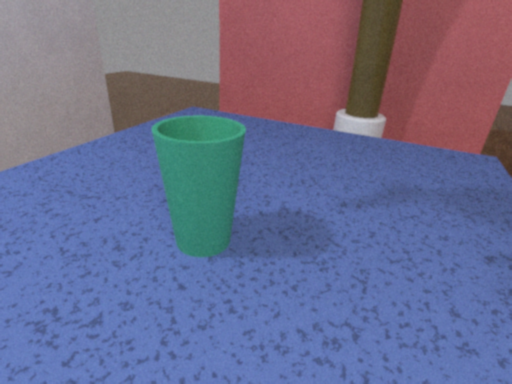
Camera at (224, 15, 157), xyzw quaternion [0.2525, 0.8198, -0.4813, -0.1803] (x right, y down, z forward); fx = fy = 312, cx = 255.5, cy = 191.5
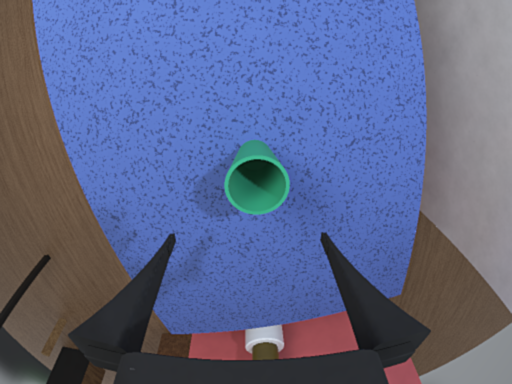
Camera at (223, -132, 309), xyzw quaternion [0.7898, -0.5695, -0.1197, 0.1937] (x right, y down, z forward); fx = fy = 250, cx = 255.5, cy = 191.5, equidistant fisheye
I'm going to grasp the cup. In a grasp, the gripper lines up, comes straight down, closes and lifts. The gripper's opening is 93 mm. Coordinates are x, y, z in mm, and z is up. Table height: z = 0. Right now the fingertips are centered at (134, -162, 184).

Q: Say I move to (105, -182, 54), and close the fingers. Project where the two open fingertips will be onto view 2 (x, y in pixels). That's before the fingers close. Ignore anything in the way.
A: (216, 192) and (296, 192)

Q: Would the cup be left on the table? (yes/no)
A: yes

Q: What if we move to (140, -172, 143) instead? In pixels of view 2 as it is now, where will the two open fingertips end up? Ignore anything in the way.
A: (202, 203) and (322, 202)

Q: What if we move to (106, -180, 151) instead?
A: (201, 245) and (315, 243)

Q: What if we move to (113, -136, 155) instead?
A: (149, 225) and (269, 226)

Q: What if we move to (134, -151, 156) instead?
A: (170, 210) and (298, 210)

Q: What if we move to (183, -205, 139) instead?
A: (260, 163) and (376, 165)

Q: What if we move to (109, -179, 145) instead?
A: (202, 237) and (314, 236)

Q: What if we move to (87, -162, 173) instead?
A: (170, 273) and (289, 274)
